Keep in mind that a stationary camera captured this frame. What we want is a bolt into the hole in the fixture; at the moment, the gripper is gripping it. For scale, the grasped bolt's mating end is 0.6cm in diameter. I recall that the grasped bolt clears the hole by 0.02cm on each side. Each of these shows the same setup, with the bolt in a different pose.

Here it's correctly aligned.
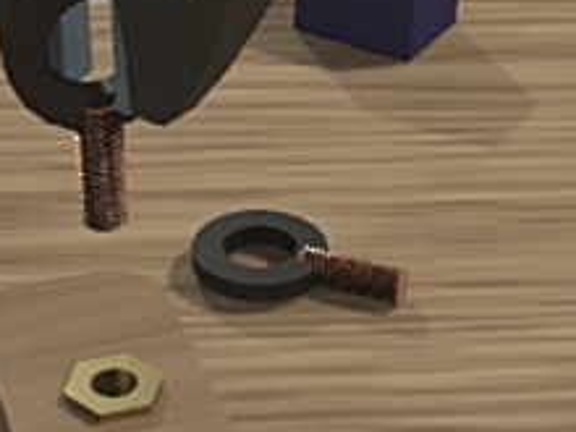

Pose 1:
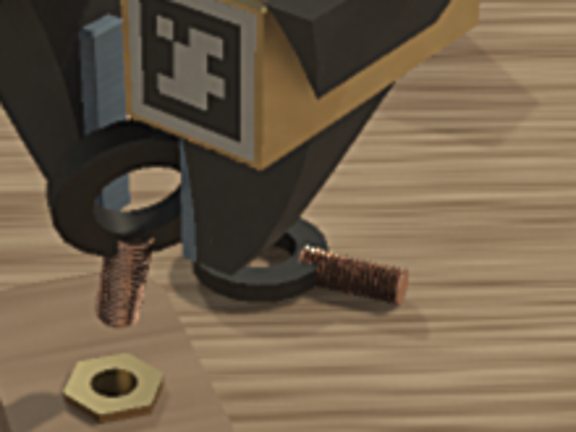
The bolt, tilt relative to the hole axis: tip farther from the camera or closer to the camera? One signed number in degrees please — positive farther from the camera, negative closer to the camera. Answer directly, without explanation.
+19
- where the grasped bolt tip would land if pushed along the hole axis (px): (120, 378)
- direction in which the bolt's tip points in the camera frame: [-0.18, 0.51, 0.84]

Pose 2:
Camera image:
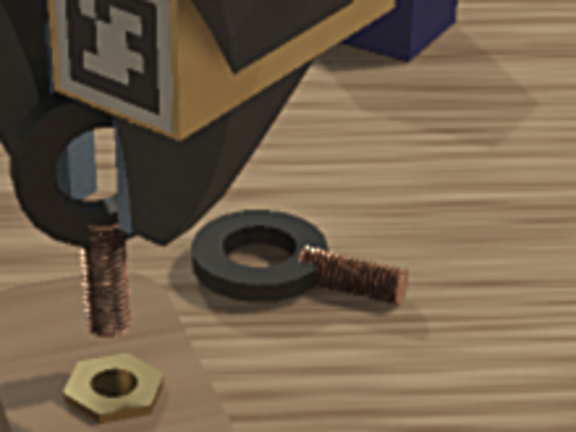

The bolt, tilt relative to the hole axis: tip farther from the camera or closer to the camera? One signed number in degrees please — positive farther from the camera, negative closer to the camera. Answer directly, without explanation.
0
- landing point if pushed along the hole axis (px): (110, 366)
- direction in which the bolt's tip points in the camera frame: [-0.01, 0.76, 0.65]

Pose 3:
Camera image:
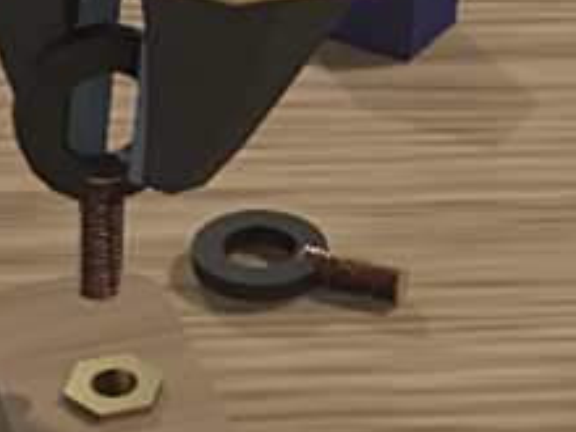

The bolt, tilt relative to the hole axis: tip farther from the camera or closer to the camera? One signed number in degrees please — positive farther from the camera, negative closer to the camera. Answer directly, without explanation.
-5
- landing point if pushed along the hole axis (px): (104, 377)
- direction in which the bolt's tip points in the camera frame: [-0.08, 0.81, 0.57]

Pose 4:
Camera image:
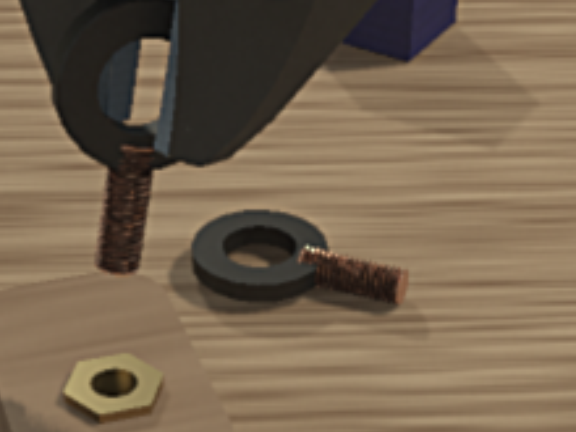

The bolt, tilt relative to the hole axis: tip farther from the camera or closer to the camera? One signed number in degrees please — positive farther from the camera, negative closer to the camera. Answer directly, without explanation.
-9
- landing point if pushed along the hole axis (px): (122, 379)
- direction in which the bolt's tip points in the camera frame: [-0.17, 0.85, 0.50]

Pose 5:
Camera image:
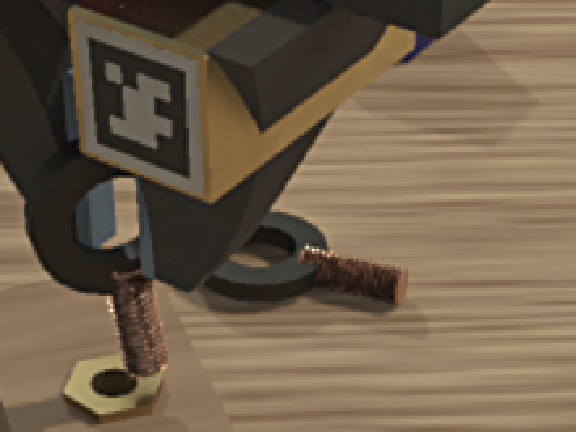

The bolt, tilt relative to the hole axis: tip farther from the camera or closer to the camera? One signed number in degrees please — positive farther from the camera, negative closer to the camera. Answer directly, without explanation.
+3
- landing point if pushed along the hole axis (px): (146, 382)
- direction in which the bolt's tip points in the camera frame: [0.11, 0.72, 0.69]

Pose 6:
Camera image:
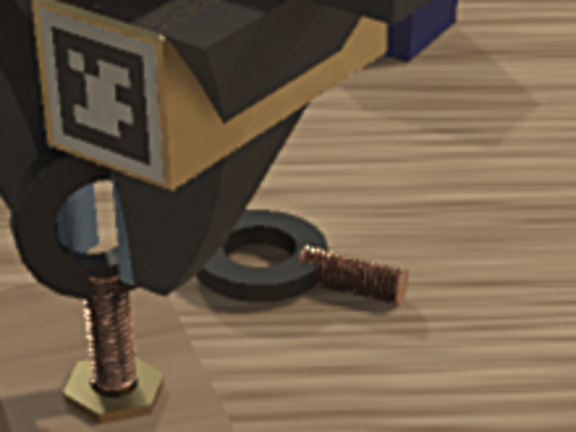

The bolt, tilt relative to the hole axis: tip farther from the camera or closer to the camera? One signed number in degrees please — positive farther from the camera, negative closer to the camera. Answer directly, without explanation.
-2
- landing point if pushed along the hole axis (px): (114, 382)
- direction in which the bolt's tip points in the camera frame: [0.02, 0.78, 0.63]

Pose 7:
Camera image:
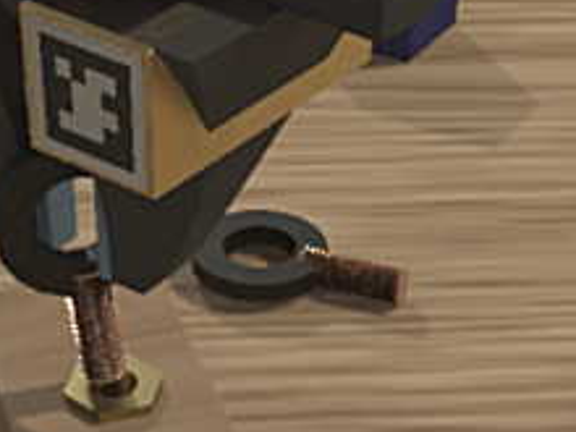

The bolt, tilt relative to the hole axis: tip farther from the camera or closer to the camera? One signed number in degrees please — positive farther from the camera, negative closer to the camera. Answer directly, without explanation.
-1
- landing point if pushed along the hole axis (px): (104, 378)
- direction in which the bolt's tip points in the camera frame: [0.08, 0.76, 0.65]
